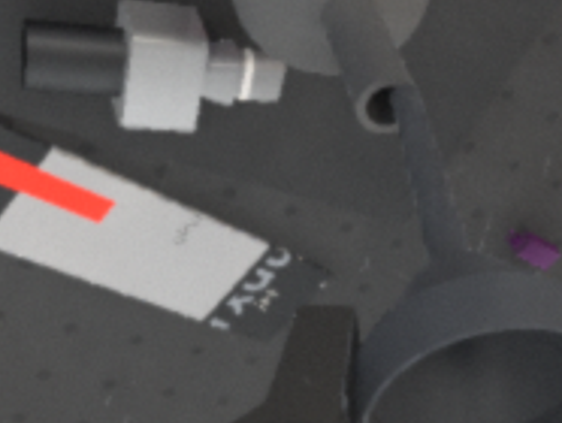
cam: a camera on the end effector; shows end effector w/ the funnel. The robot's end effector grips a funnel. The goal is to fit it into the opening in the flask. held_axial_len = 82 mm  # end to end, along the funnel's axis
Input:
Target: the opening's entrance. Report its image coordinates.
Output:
(388,106)
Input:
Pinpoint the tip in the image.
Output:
(405,96)
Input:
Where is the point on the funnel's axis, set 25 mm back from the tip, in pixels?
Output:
(426,173)
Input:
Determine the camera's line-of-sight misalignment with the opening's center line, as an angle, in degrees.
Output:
37.2
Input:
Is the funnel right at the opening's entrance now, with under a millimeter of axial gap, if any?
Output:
yes
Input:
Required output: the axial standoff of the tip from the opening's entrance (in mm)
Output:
1
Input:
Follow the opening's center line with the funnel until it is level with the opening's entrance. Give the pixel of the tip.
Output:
(404,95)
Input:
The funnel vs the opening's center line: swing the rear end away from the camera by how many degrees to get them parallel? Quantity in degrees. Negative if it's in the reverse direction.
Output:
3.1
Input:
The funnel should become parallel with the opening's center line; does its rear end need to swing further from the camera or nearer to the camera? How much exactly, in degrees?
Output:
3.1° further
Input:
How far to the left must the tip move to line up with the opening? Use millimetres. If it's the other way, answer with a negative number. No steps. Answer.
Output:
4
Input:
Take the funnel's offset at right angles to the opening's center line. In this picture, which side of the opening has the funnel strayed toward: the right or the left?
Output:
It has strayed toward the right.
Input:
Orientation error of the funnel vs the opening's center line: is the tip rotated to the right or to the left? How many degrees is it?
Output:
5.3° right
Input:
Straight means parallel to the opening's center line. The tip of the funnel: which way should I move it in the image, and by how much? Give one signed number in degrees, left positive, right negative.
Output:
5.3°
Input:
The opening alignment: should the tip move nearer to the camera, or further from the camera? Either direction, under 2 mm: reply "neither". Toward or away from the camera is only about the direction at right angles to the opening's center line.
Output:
neither
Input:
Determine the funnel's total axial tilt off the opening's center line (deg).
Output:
6.1
